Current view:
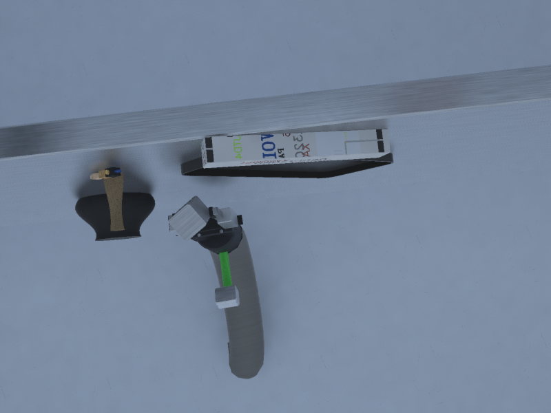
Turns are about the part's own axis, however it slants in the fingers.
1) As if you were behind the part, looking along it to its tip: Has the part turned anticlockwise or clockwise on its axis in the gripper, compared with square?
clockwise
